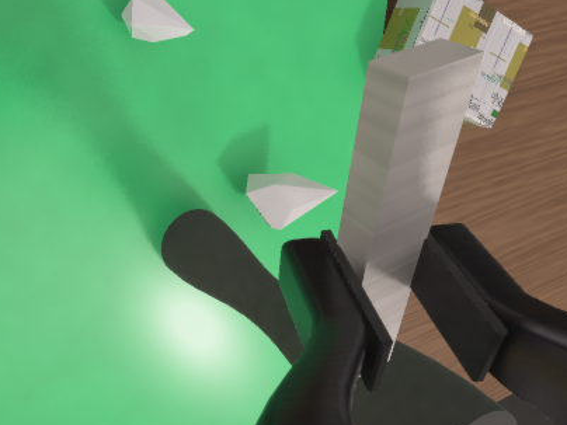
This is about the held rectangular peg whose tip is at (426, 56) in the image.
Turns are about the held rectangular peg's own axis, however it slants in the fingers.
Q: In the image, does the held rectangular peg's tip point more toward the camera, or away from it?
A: toward
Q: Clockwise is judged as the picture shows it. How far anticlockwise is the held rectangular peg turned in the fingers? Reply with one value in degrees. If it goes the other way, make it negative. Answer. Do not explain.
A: 23
